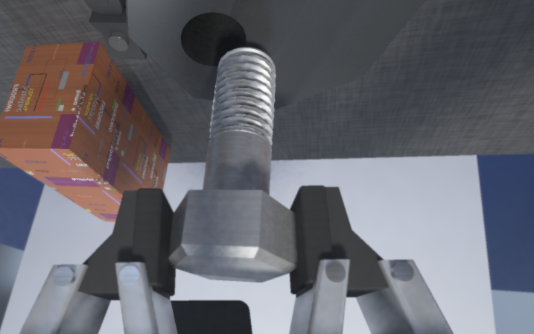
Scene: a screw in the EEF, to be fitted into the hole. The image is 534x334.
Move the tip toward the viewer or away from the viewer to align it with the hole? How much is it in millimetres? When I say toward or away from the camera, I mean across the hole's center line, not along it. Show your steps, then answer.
Tip at (246,69), hole at (213,41)
Gap along the axis ≈ 7.0 mm
Pushed straight in, it lands at (246,53)
Its miss has a component of 12.2 px away from the viewer
Scale that way ≈ 2.39 px/mm
Offset = 12.2 / 2.39 = 5.1 mm
So: toward, 5.1 mm
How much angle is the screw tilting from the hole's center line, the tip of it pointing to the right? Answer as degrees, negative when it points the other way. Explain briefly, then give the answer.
Tip at (246,69)
50 mm back along its center line: (234,205)
If it were straight, that would be at (251,207)
The difference has a component of 17.1 px to the left
At about 3.47 px/mm, that's 17.1 / 3.47 = 4.9 mm
Its rear end leans asin(4.9 / 50) = 6° that way, so its tip points to the right
So: 6
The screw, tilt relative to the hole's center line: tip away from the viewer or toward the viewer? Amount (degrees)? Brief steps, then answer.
If it were straight, the screw would be seen about 47° from end-on
It's seen about 45° from end-on
Its rear end leans 47 - 45 = 2° toward the viewer, so its tip points away from the viewer
So: away, 2°
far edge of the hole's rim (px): (215,66)
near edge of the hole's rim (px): (211,12)
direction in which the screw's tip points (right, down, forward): [0.09, -0.93, 0.35]
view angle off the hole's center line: 43°
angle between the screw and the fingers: 6°
